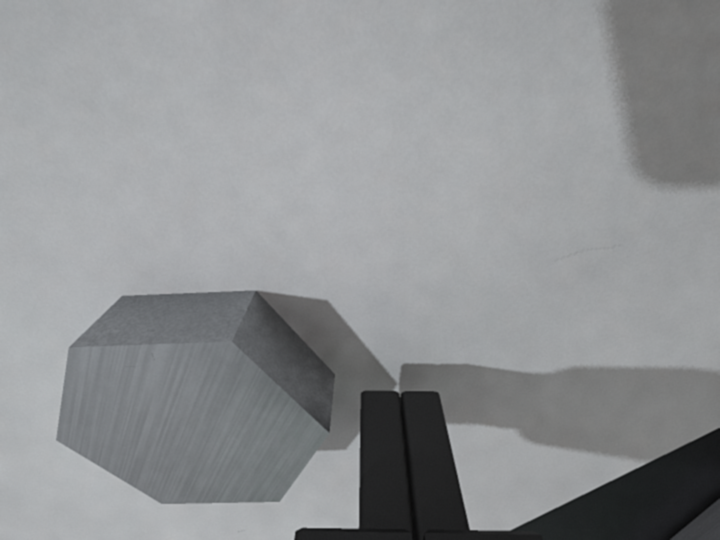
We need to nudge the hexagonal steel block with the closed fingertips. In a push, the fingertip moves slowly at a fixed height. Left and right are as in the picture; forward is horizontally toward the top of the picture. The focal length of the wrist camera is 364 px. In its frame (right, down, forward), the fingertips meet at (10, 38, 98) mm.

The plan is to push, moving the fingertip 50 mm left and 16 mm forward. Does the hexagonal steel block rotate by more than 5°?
Yes.

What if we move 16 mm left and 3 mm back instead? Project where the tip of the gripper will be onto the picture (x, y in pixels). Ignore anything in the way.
(339, 416)
